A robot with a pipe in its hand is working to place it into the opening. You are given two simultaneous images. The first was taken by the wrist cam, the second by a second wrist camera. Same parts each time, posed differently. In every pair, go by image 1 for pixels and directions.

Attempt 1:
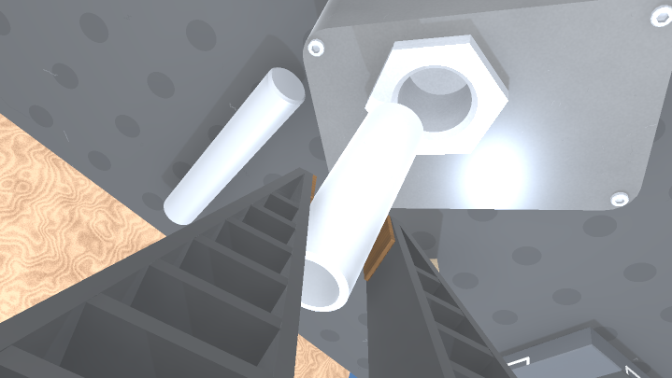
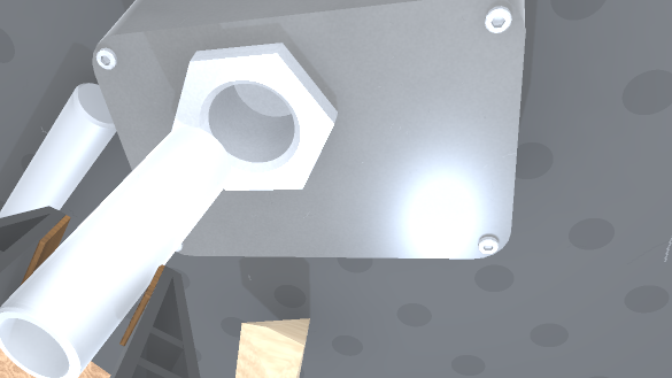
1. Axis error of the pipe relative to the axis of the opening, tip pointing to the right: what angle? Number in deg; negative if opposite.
8
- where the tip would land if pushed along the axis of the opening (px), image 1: (399, 109)
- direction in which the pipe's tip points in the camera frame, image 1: [0.38, -0.64, 0.67]
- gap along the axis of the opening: 12.2 mm

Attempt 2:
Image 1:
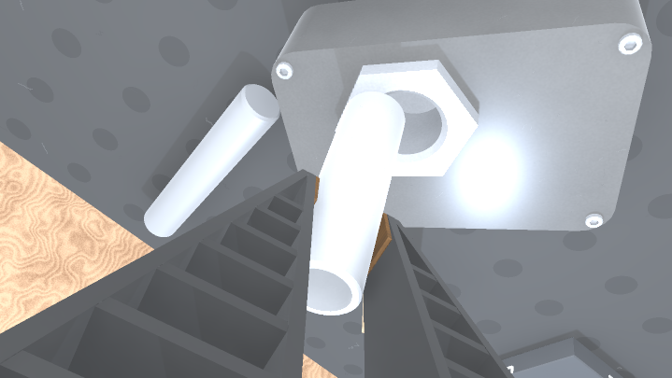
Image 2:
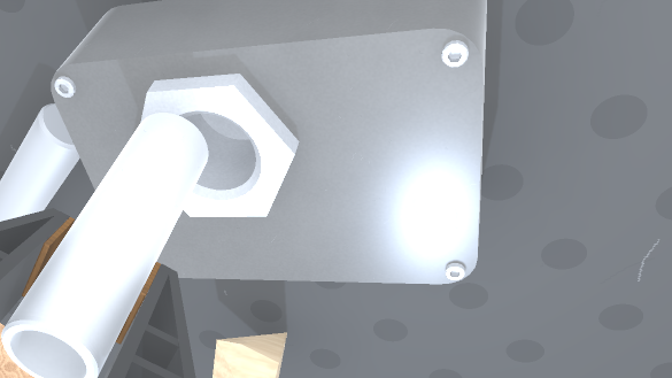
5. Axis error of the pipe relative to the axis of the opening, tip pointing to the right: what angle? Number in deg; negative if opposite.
0
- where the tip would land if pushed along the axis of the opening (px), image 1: (375, 115)
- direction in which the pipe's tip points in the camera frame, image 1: [0.26, -0.71, 0.65]
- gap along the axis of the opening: 1.9 mm

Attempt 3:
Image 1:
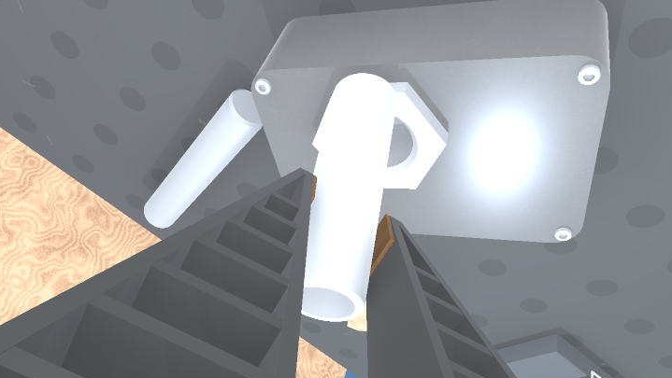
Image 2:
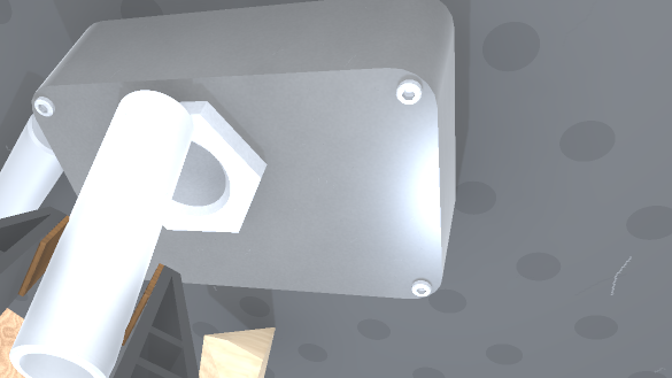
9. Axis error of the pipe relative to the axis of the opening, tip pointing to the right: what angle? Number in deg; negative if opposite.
-6
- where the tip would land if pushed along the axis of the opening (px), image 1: (365, 96)
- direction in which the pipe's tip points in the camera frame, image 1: [0.20, -0.83, 0.53]
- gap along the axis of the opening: 1.3 mm
